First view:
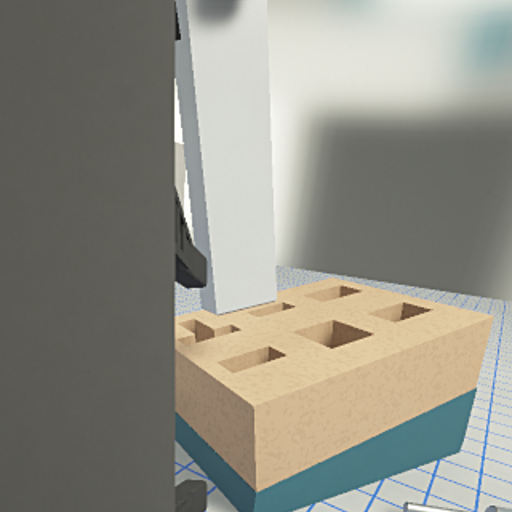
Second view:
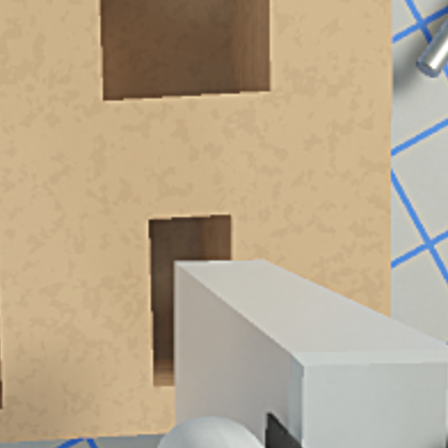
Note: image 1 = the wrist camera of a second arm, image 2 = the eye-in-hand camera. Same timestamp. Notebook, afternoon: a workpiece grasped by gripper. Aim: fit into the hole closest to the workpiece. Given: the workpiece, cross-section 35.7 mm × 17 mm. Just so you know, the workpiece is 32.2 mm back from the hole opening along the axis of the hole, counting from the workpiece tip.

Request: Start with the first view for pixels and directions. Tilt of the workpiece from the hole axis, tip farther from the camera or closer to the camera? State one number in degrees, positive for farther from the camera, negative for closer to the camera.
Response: -3

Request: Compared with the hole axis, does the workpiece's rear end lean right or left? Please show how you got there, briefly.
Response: Tip at x=239, y=306
50 mm back along its center line: x=231, y=202
If it were straight, that would be at x=234, y=202
The difference has a component of 3.1 px left
At about 2.14 px/mm, that's 3.1 / 2.14 = 1.4 mm
Its rear end leans asin(1.4 / 50) = 2° that way, so its tip points right
Answer: left

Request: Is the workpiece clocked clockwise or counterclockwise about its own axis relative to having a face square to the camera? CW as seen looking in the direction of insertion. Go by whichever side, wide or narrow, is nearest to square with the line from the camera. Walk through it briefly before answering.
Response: Across its tip, its midline runs from x=211, y=313 to x=265, y=299
Square to the camera, that would run from x=207, y=309 to x=271, y=303
So it's rolled about 30° counterclockwise
Answer: counterclockwise

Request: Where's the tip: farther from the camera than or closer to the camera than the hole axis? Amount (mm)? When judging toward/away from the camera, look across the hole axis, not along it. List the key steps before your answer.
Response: Tip at x=239, y=306, hole at x=252, y=358
Gap along the axis ≈ 32.2 mm
Pushed straight in, it lands at x=241, y=362
Its miss has a component of 2.7 px closer to the camera
Scale that way ≈ 0.75 px/mm
Offset = 2.7 / 0.75 = 3.6 mm
Answer: 3.6 mm closer

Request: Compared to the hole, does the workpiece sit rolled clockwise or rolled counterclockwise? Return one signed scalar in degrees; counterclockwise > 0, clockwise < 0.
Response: -2

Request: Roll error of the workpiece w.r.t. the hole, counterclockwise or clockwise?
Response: clockwise
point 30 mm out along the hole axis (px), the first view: x=250, y=307
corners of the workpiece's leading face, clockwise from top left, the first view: x=204, y=310, x=258, y=297, x=273, y=302, x=218, y=315
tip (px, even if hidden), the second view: x=218, y=352
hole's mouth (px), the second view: x=192, y=301
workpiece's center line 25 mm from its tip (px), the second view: x=235, y=371
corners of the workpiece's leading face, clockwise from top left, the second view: x=180, y=267, x=257, y=265, x=255, y=435, x=180, y=436
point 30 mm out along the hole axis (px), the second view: x=216, y=316
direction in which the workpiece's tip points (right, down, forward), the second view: [0.05, -0.21, 0.98]
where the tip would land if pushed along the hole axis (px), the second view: x=192, y=333

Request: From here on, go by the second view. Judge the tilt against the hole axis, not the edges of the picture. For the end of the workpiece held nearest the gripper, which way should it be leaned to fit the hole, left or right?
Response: right

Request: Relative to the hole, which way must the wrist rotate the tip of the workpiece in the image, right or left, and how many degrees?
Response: Left, 3 degrees
